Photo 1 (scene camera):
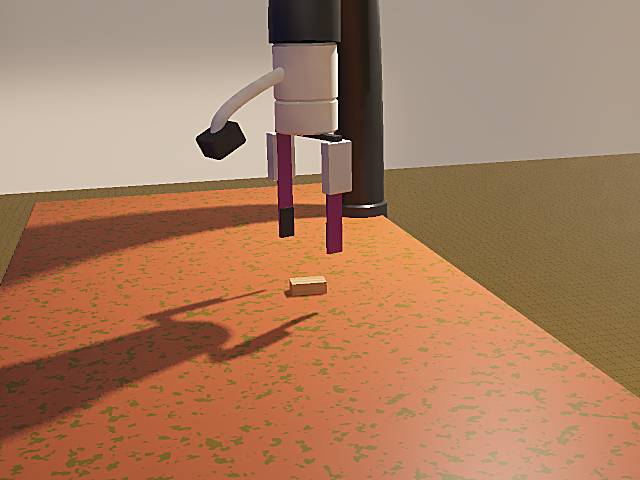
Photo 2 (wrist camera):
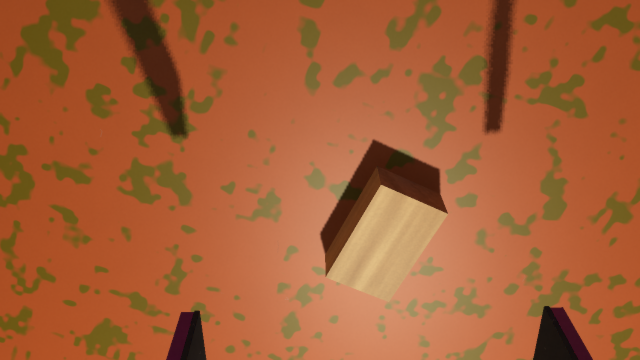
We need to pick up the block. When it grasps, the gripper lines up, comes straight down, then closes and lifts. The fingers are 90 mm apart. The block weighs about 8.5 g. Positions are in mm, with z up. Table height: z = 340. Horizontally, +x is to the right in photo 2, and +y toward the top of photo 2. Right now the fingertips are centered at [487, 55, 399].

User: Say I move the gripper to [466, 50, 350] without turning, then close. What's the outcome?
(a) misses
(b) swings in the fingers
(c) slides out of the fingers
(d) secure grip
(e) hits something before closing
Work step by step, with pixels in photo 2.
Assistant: Open fingertips: [168, 251] and [427, 247]
Their height above the table: 10 mm
Way in: a finger hits the block at [431, 230].
Answer: e
